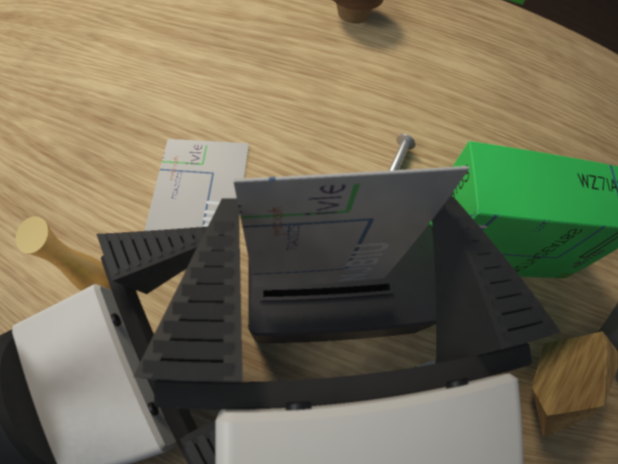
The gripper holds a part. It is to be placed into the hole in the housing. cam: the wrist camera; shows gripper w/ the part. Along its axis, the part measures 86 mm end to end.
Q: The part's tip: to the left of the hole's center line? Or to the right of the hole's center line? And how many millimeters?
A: left, 4.3 mm

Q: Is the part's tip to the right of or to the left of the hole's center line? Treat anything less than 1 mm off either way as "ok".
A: left

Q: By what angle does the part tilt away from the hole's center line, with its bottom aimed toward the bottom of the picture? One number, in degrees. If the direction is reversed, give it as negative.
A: 1

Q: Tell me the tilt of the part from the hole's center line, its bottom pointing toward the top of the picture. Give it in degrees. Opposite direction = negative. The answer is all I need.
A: -1

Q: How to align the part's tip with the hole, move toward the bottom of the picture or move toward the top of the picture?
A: down

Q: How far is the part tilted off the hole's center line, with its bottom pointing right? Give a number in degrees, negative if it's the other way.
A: 0

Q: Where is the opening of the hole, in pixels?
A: (327, 291)

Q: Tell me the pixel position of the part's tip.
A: (320, 282)

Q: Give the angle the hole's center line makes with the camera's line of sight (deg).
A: 14°

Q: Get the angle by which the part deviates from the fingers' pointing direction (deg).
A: 90°

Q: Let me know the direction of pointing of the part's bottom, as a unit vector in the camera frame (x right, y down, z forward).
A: [0.09, 0.53, 0.84]

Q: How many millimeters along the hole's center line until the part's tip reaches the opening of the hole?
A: Can't tell exactly from nearly end-on: probably 3 to 21 mm. A look from the side would help.

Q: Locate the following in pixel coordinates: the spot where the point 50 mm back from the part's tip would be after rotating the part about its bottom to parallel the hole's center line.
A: (336, 240)

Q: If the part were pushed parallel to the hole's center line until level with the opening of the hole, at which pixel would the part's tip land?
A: (317, 289)
